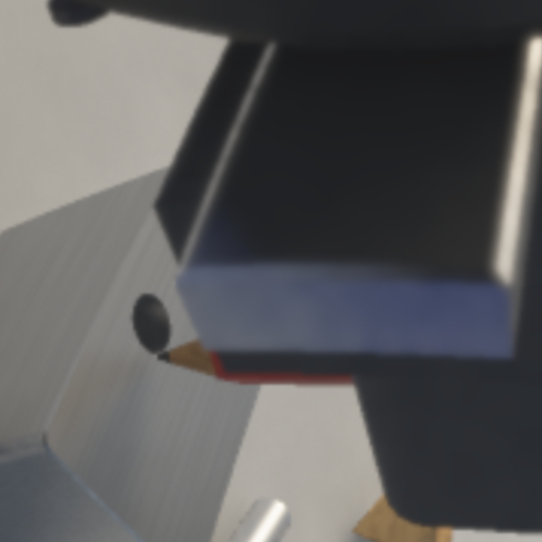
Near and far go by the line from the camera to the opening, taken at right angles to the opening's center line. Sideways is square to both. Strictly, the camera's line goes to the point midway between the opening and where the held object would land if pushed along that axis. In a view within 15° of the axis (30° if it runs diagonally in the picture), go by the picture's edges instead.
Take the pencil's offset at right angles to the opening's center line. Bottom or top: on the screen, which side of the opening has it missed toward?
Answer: bottom

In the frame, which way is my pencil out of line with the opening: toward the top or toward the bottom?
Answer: bottom

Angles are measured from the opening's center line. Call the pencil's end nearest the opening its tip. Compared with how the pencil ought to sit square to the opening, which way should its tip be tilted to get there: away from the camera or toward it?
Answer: Toward it

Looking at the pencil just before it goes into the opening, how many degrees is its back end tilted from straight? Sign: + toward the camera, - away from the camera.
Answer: +23°

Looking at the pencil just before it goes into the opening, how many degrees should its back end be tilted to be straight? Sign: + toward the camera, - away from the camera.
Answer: -23°

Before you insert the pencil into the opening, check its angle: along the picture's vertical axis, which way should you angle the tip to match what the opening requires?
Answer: Down
